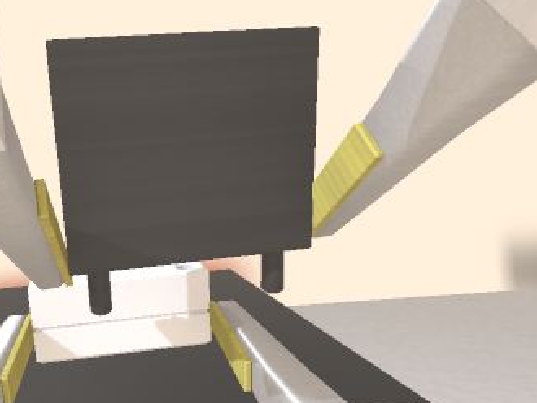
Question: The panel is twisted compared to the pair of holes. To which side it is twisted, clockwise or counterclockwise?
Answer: Counterclockwise
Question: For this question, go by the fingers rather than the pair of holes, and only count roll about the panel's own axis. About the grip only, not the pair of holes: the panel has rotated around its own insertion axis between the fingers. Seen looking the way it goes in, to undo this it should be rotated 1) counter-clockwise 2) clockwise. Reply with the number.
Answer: 2
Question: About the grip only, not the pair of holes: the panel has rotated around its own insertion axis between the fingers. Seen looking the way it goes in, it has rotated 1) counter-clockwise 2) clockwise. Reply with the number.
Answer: 1
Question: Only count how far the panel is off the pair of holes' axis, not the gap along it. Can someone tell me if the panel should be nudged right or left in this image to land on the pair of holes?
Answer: It should be nudged left.
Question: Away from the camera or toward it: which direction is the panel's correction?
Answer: Away from the camera.
